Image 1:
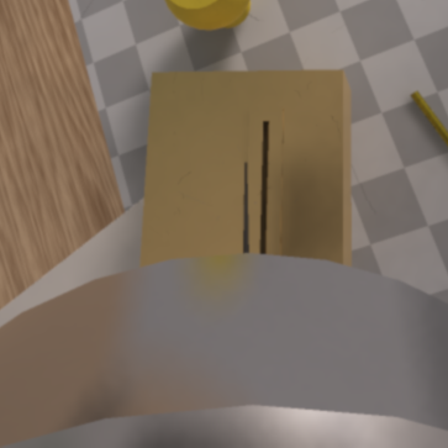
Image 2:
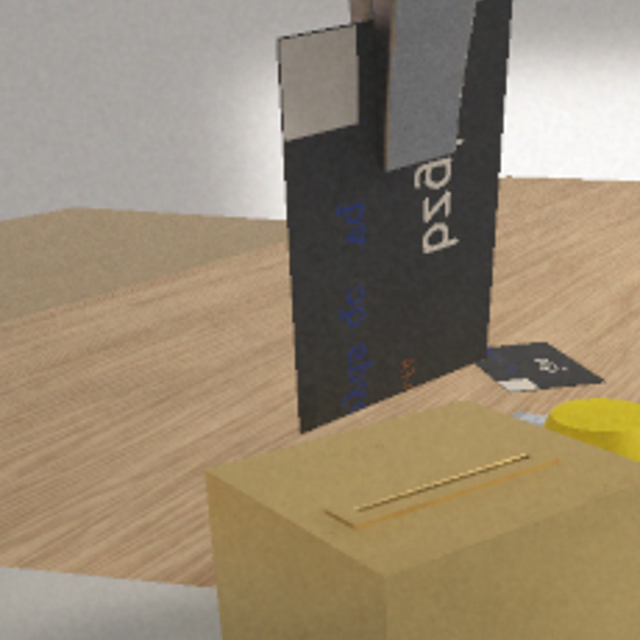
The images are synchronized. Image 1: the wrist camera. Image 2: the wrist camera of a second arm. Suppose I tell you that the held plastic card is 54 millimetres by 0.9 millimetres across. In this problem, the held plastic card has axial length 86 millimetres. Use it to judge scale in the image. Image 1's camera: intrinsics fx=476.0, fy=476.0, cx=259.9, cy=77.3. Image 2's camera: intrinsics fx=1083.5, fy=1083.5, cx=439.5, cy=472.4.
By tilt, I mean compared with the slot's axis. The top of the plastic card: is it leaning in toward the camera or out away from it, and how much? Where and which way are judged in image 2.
In toward the camera, 17 degrees
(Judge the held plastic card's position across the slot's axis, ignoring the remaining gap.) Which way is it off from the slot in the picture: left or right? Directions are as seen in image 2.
Left
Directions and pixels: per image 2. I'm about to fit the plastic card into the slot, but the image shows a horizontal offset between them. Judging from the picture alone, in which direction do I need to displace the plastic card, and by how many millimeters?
Right, 11.9 mm.
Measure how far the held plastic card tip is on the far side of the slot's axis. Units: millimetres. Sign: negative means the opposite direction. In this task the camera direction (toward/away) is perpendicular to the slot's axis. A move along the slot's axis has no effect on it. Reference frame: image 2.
-8.7
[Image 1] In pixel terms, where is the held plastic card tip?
x=244, y=243
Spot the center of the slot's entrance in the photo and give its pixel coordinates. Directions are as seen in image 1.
x=264, y=192
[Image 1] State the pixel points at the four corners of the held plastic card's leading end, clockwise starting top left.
x=244, y=166, x=247, y=166, x=244, y=320, x=241, y=320
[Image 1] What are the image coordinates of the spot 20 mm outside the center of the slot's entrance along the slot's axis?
x=251, y=196
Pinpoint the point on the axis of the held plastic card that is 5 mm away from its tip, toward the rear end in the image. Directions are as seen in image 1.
x=244, y=248
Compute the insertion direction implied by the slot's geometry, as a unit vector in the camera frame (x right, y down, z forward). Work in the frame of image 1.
[0.23, 0.15, 0.96]
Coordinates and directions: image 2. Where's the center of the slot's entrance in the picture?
x=448, y=481
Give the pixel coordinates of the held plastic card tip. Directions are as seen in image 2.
x=397, y=394
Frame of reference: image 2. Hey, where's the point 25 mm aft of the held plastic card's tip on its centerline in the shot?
x=398, y=301
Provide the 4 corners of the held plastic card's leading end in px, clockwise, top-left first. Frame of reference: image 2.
x=304, y=431, x=479, y=359, x=482, y=360, x=306, y=433
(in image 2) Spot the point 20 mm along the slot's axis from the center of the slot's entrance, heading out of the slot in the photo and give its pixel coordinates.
x=447, y=405
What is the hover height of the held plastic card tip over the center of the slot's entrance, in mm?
26.0
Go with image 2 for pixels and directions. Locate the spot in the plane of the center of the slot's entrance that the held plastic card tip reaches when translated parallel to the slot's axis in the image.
x=401, y=495
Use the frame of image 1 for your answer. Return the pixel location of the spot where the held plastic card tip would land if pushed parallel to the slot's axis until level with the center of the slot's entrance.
x=262, y=231
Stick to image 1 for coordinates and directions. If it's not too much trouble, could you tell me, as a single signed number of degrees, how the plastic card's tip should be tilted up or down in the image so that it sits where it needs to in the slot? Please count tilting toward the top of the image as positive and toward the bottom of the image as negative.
-9°
